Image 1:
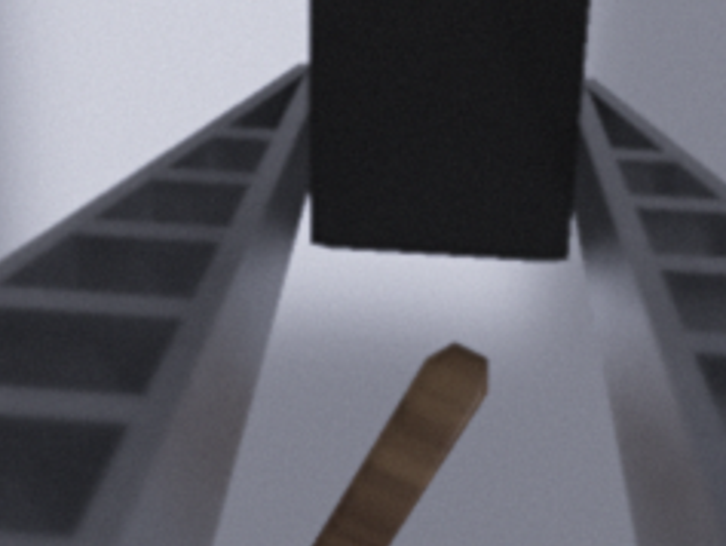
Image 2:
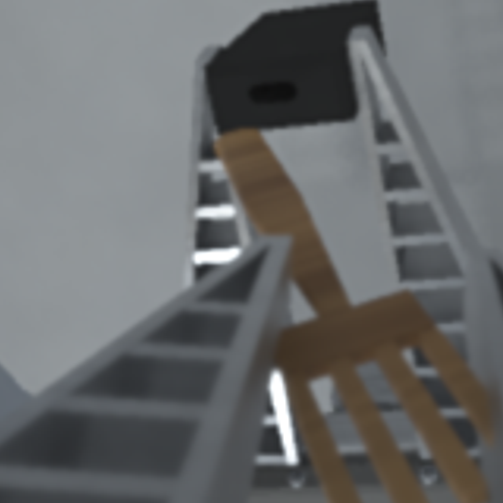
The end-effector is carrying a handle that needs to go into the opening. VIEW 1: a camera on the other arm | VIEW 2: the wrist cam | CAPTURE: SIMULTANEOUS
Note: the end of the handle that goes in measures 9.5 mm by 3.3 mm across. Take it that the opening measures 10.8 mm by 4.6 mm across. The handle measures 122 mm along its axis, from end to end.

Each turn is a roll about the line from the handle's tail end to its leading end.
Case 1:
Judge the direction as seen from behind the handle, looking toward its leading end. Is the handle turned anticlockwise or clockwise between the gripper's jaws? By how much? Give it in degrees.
14° anticlockwise
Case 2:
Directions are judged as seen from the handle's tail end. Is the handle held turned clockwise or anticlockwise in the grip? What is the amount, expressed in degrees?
14° anticlockwise
